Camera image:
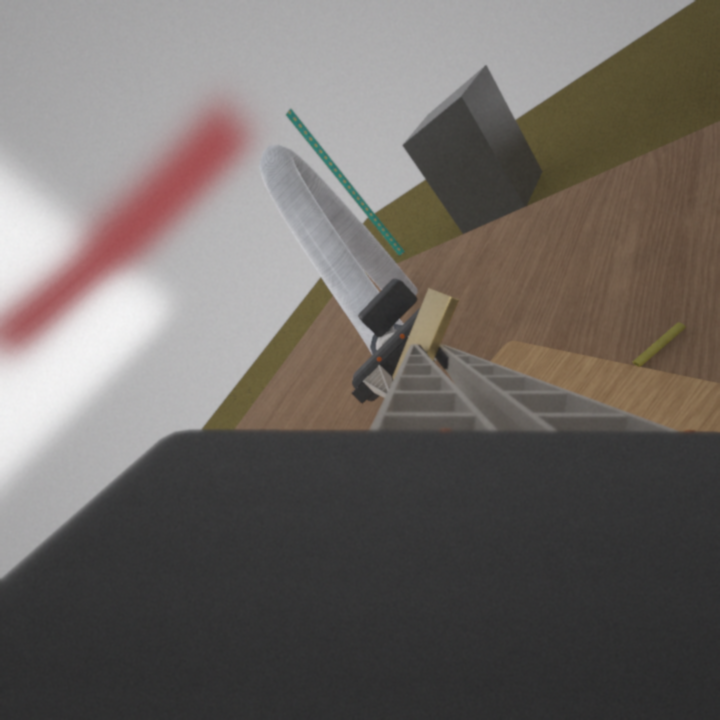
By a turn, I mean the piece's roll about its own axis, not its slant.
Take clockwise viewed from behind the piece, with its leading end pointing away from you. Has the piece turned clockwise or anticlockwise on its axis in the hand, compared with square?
clockwise
